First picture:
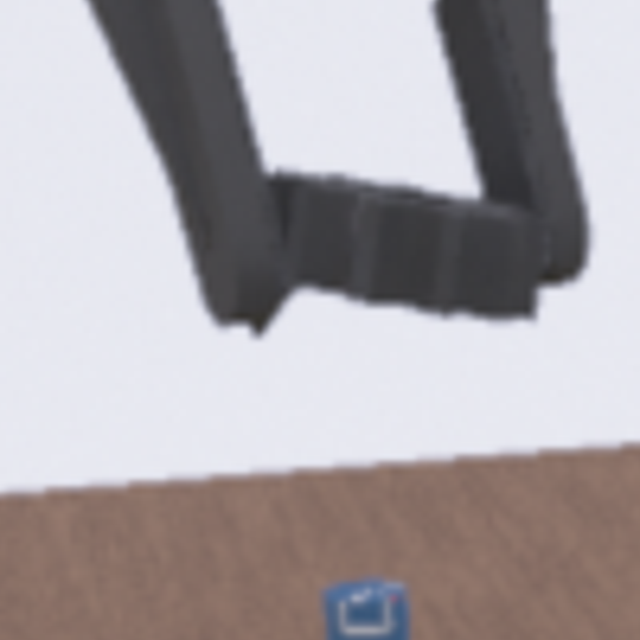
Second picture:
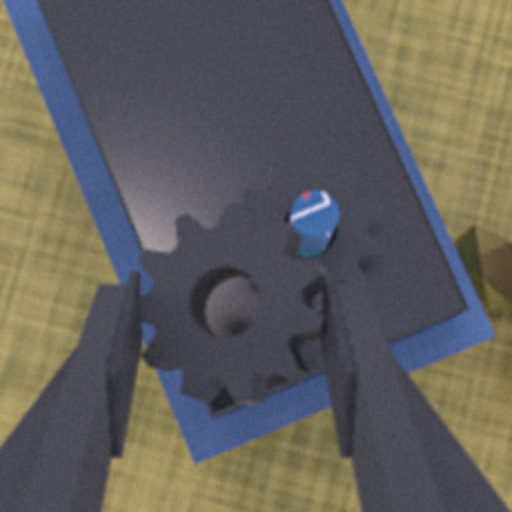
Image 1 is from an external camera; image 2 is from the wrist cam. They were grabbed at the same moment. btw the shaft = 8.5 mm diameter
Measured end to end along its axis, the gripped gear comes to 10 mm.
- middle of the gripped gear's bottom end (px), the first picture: (395, 296)
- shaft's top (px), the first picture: (365, 591)
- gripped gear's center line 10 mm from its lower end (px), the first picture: (409, 197)
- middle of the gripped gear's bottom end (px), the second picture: (239, 310)
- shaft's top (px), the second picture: (315, 213)
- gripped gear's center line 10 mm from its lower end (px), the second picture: (224, 302)
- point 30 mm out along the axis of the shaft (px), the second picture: (331, 170)
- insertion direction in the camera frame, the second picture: [0.00, 0.13, 0.99]
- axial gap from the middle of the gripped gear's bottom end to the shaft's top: 0.0243 m
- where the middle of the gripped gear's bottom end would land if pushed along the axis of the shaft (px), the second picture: (238, 328)
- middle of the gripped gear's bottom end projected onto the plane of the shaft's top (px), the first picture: (410, 529)

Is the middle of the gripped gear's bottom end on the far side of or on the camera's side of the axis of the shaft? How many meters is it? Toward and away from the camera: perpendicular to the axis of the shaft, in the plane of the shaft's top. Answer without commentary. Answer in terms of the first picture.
far side, 0.0246 m

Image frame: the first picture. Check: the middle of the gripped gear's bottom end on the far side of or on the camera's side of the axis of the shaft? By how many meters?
far side, 0.0246 m

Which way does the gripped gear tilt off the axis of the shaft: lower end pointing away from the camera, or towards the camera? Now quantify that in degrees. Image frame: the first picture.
towards, 5°

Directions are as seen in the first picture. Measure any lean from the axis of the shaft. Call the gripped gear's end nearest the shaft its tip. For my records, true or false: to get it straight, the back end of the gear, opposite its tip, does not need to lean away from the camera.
True
